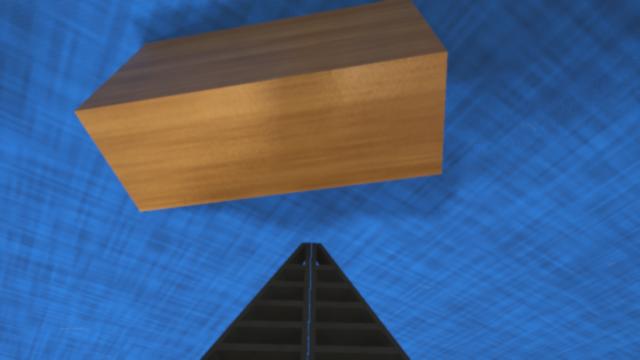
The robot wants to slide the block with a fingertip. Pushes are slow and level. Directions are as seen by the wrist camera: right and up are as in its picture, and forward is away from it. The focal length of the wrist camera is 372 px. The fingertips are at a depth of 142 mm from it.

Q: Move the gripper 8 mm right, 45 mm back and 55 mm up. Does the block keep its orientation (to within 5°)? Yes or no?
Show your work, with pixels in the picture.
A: The push goes from (311, 250) to (338, 73).
In the picture, it goes mostly up.
The center of mass is at (277, 101). Projected to the push's height, it's at (274, 115).
The push's line passes right of the center of mass.
Pushing up, right of the center of mass, turns it counterclockwise.
Answer: No
